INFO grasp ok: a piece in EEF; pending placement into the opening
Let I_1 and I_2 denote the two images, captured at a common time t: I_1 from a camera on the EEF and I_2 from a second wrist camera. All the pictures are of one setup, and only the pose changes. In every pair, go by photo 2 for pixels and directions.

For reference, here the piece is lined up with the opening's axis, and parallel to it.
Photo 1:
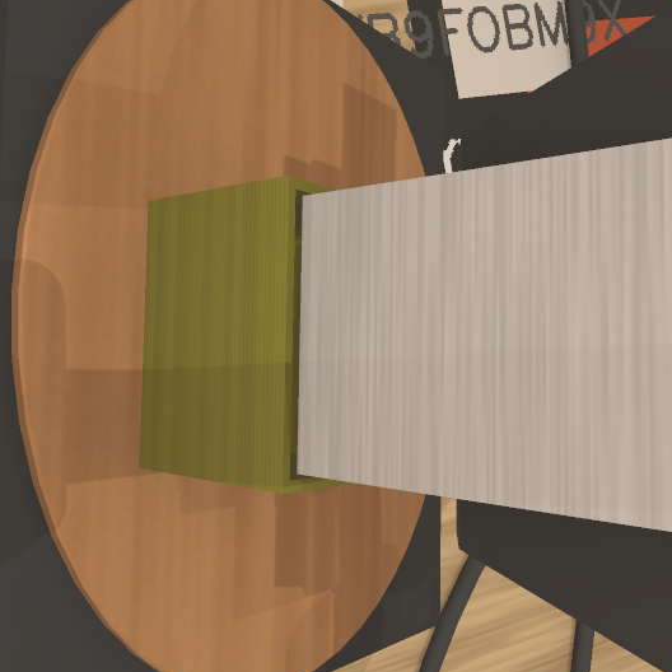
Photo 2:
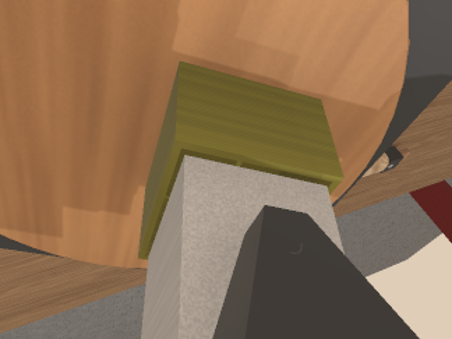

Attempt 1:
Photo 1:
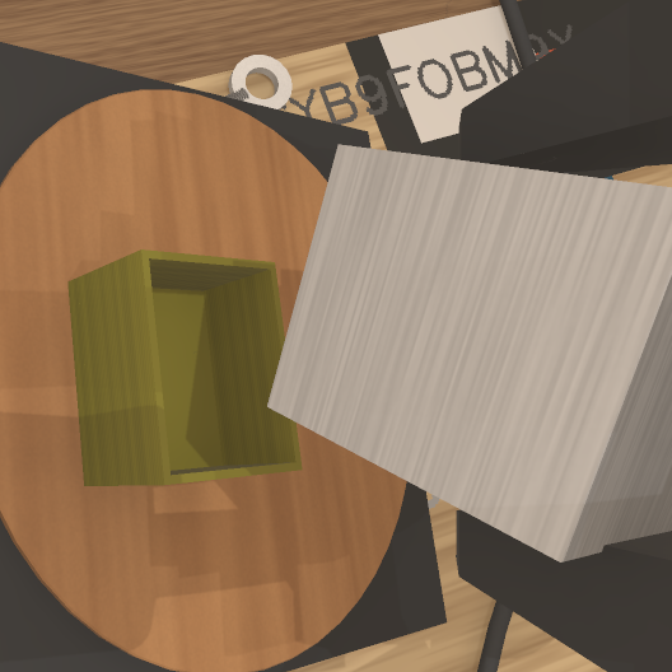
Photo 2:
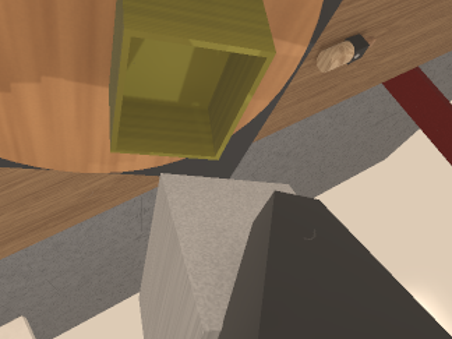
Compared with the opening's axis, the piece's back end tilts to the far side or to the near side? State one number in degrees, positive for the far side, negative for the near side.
-27
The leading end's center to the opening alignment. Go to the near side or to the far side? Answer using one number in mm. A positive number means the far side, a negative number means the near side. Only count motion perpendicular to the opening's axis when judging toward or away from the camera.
-7

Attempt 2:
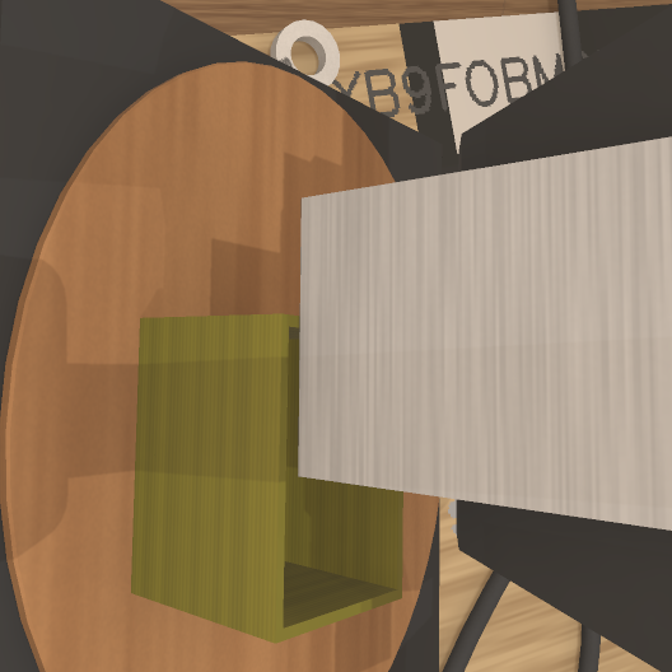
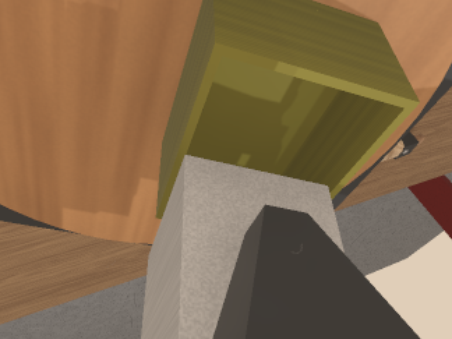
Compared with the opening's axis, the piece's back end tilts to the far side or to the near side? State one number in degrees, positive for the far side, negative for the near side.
0
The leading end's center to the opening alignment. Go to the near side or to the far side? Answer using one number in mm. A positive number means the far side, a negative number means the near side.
-15

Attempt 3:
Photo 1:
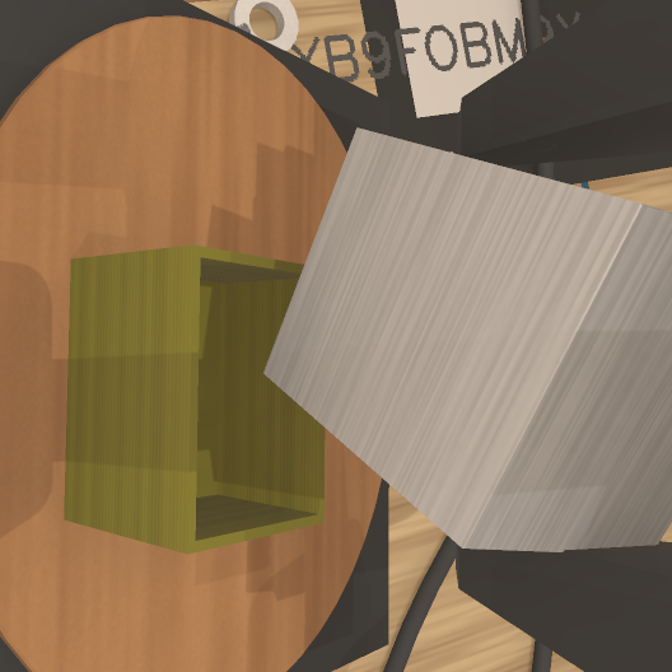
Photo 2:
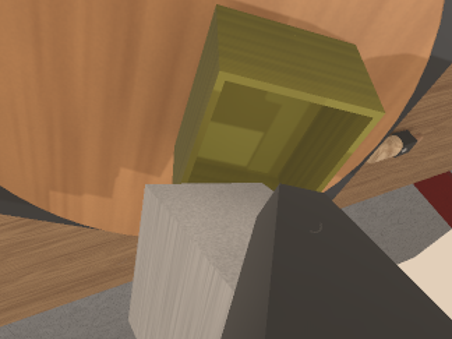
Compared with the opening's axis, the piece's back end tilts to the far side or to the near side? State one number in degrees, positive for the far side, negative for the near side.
-18
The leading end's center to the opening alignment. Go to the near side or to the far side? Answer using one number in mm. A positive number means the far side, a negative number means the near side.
-13

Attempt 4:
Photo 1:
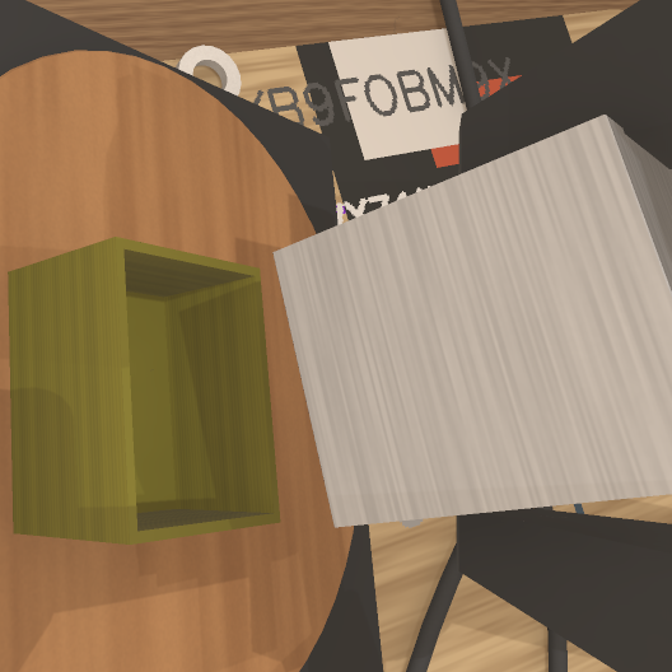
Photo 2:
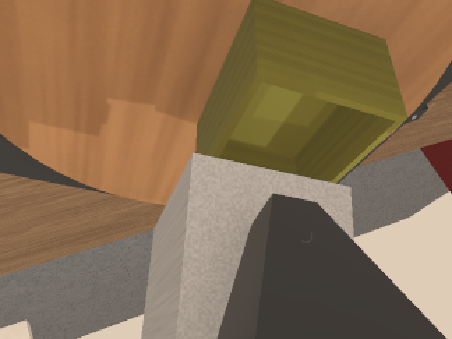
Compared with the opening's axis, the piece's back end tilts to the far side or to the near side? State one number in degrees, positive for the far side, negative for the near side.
7
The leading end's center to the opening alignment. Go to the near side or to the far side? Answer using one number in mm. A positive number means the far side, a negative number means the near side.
6
